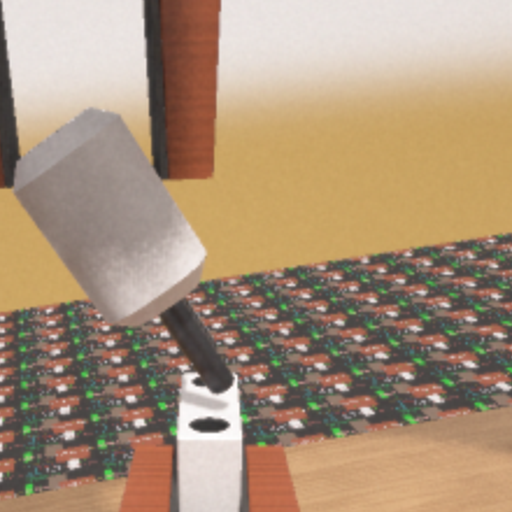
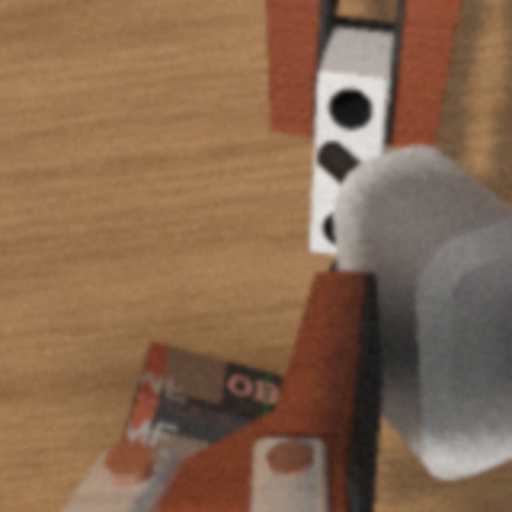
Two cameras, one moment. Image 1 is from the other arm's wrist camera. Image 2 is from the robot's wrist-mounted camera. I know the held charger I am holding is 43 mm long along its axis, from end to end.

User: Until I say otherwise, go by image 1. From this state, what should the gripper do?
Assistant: Tilt the held charger's rear end 33° to the right and 2° further from the camera, pivoting on its tip. Turn it 8° clockwise, as seen from its rear end. Shift the held charger 1.1 mm to the left and 5.0 mm nearer to the camera. Then push it straight in.

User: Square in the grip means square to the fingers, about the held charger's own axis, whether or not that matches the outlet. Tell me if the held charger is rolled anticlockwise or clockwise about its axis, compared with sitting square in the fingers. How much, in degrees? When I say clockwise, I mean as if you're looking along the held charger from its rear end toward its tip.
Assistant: 1° anticlockwise
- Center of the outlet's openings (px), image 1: (209, 401)
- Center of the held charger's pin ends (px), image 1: (216, 370)
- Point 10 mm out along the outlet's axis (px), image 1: (209, 341)
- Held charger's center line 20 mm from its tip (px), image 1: (146, 266)
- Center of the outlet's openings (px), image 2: (346, 171)
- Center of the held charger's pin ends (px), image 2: (334, 212)
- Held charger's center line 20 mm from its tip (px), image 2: (402, 279)
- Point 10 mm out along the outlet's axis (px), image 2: (339, 204)
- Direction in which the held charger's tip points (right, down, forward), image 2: [-0.51, -0.54, 0.67]
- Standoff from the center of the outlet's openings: 3.5 mm
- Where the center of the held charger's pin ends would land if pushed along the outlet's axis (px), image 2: (337, 201)
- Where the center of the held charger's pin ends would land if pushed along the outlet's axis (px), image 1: (216, 390)

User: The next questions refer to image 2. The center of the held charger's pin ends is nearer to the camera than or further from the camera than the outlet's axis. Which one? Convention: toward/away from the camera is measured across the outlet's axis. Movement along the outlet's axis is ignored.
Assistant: Further

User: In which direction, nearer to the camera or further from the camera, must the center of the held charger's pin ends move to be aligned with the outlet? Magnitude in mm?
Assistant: 5.1 mm nearer
